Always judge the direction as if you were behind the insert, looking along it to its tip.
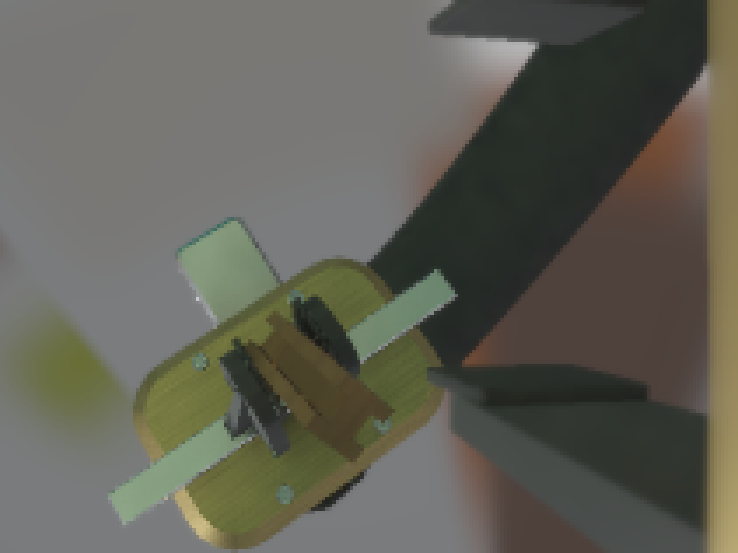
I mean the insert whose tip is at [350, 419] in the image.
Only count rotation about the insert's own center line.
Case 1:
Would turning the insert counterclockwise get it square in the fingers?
yes

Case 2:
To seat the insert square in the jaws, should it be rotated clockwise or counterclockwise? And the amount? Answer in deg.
19.1° counterclockwise
